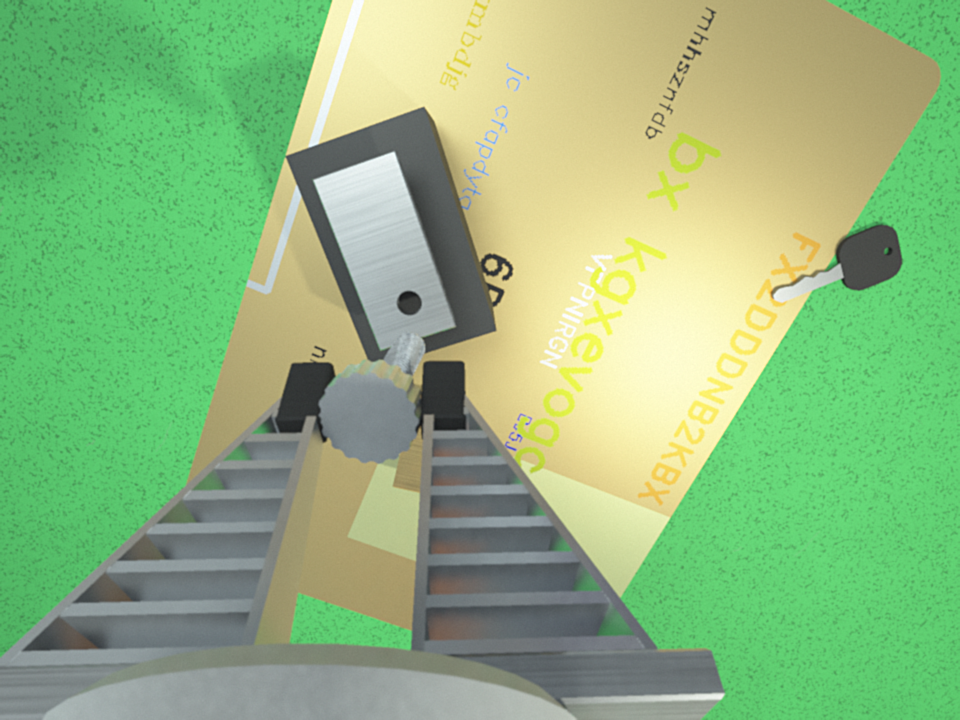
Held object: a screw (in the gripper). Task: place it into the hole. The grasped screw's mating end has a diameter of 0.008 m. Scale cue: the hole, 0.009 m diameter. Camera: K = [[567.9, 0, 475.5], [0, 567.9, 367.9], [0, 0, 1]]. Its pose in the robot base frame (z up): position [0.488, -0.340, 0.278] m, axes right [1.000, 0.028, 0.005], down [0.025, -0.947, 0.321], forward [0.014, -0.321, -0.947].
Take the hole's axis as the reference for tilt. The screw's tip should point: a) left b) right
a
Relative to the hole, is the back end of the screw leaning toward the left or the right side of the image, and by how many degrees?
Toward the left side, 5 degrees
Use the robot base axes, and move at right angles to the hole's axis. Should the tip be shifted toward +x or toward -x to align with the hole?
-x
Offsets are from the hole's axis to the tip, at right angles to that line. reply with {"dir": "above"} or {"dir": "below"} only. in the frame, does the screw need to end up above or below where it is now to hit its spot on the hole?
{"dir": "below"}
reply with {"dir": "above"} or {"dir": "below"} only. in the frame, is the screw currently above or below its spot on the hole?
{"dir": "above"}
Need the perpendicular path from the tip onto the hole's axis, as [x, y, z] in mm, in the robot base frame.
[-6.3, -1.3, 0.0]
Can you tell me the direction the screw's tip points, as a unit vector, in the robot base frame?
[0.09, 0.05, -0.99]
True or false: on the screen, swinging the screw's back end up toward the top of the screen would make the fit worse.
False
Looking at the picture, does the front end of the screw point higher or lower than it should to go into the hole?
higher
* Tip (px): (410, 346)
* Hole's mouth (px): (409, 303)
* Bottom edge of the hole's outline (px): (409, 315)
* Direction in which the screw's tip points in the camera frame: [0.09, -0.37, 0.93]
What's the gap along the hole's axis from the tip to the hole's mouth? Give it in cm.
Can't tell exactly from nearly end-on: probably 4.20 to 6.40 cm. A side view would help.
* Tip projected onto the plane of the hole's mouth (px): (427, 299)
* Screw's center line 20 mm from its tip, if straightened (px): (400, 372)
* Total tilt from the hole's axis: 6°
